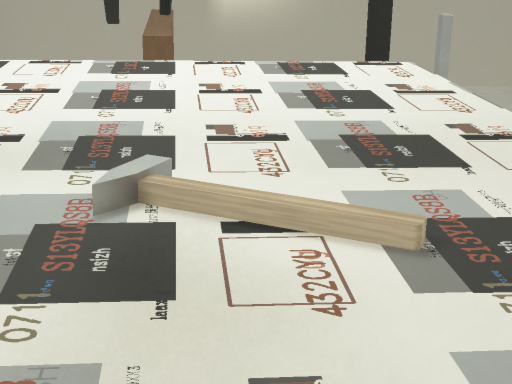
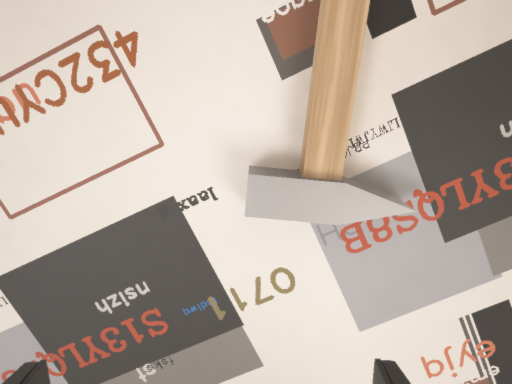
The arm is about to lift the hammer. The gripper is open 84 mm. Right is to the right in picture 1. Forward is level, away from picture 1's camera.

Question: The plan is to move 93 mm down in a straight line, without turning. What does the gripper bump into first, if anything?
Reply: Nothing
